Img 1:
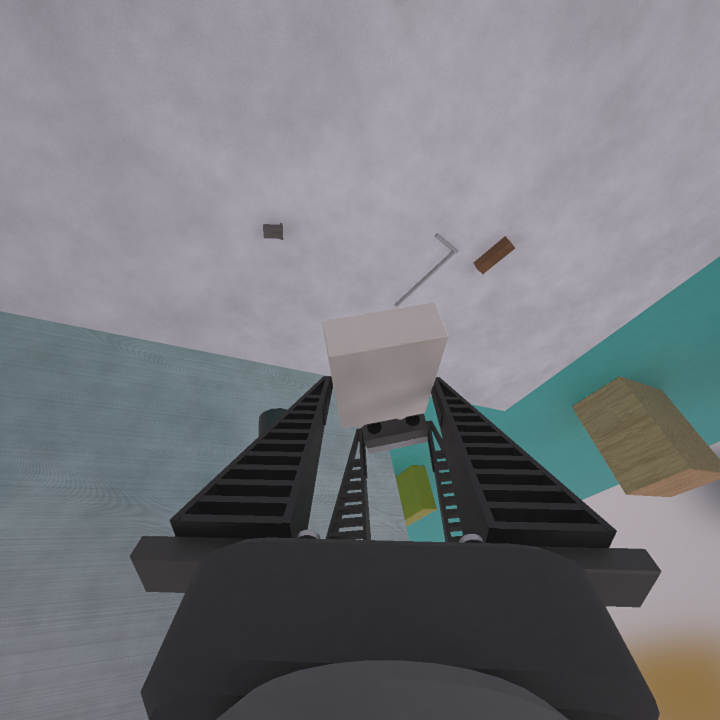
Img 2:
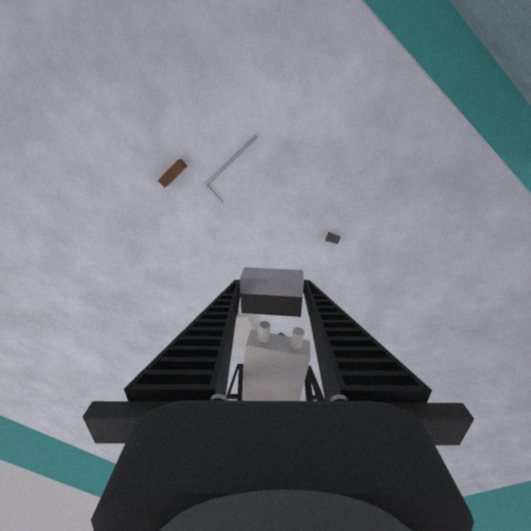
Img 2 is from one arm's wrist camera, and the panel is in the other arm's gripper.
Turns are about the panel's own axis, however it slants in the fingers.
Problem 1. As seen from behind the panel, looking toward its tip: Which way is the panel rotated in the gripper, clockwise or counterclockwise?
Counterclockwise

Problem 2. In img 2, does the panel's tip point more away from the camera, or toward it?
Toward
